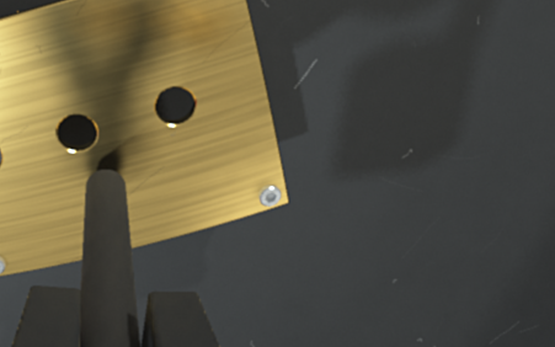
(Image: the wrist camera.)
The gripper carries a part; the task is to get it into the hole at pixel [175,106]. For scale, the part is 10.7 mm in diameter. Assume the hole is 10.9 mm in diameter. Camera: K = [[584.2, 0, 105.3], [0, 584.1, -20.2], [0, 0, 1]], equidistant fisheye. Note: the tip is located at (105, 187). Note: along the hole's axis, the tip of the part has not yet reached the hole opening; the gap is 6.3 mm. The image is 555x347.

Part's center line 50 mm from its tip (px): (108, 304)
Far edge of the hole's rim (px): (178, 124)
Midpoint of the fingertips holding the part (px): (110, 337)
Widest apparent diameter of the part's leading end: 40 px
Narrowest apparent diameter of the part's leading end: 35 px
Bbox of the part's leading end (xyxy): [85, 169, 125, 204]
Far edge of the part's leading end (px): (109, 204)
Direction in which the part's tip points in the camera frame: [-0.01, -0.13, 0.99]
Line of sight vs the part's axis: 27.5 degrees
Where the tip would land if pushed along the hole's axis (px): (105, 176)
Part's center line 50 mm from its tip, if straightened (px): (110, 313)
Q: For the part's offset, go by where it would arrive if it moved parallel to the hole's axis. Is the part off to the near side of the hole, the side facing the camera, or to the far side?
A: far
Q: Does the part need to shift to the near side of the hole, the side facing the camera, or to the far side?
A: near
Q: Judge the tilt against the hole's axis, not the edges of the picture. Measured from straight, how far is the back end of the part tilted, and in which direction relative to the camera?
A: 2.6°, toward the camera
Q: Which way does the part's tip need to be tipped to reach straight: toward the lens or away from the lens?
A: Toward the lens, by 2.6°.
